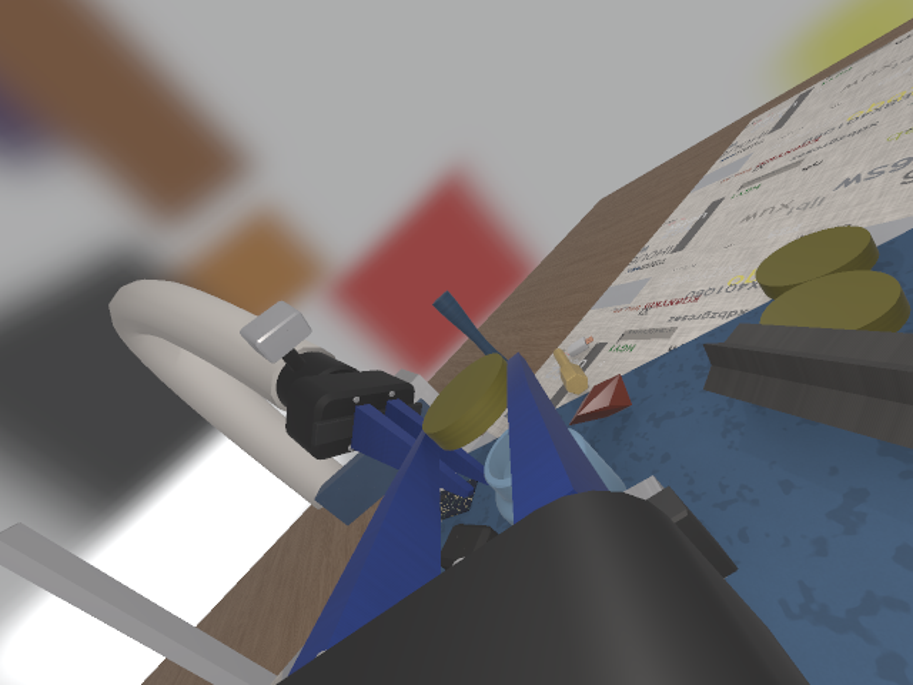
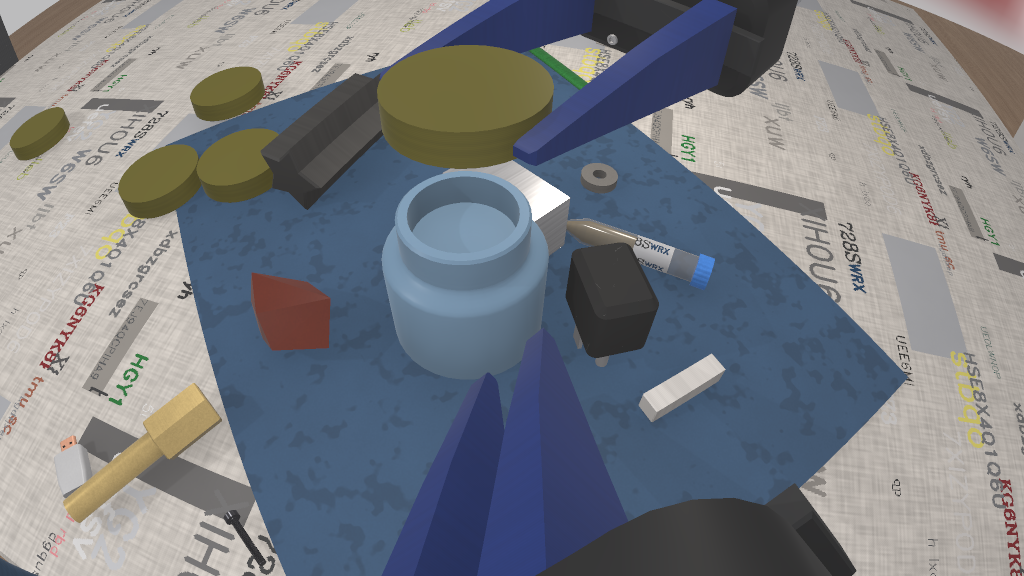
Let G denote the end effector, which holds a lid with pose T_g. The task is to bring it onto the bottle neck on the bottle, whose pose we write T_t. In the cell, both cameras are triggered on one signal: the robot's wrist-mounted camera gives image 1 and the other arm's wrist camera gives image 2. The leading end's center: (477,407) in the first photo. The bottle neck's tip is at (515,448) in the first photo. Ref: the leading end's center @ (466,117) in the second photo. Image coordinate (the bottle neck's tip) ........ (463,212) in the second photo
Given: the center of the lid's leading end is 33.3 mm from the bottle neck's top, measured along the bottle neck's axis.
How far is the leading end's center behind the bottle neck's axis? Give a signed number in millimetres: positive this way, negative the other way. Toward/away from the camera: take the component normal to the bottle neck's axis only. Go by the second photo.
5.7
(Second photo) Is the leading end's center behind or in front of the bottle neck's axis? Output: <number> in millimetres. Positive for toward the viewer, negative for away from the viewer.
-5.7
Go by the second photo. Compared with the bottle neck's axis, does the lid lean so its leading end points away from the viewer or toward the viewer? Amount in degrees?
0°
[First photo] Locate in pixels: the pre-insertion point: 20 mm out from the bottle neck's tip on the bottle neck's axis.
(490,423)
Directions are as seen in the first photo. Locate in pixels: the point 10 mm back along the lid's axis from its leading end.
(464,393)
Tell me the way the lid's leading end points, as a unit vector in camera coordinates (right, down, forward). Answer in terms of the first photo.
[0.66, 0.71, 0.24]
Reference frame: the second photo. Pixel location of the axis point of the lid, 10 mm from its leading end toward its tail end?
(465,89)
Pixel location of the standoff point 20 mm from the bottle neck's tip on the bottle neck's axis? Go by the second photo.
(461,164)
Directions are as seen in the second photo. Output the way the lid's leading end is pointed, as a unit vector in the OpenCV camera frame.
[-0.03, 0.64, 0.77]
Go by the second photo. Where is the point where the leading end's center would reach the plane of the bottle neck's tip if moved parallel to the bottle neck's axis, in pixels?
(468,200)
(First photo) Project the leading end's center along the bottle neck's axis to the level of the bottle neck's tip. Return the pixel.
(521,451)
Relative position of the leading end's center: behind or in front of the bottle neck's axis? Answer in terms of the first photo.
In front
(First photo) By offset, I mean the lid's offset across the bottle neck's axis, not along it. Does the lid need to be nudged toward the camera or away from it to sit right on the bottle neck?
Away from it
